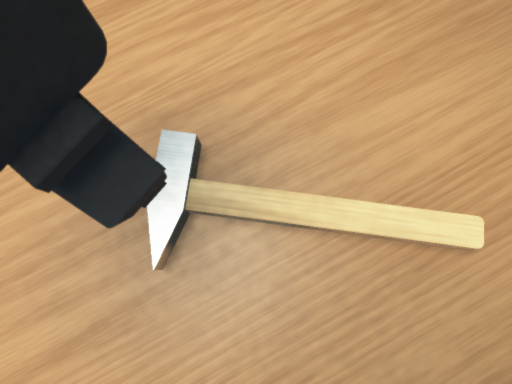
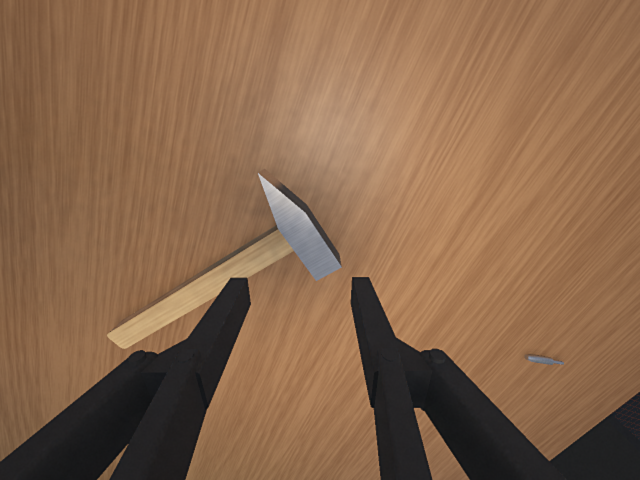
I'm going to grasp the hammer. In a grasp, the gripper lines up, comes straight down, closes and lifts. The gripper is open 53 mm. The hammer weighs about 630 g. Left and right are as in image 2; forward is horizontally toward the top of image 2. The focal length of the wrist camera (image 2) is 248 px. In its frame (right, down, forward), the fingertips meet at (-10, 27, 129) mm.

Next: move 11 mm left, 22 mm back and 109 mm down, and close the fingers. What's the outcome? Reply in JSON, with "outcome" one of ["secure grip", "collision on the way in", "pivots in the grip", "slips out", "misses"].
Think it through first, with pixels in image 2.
Open fingertips: (269, 245) and (324, 245)
Their height above the table: 16 mm
Way in: a finger hits the hammer at (324, 242).
Answer: {"outcome": "collision on the way in"}
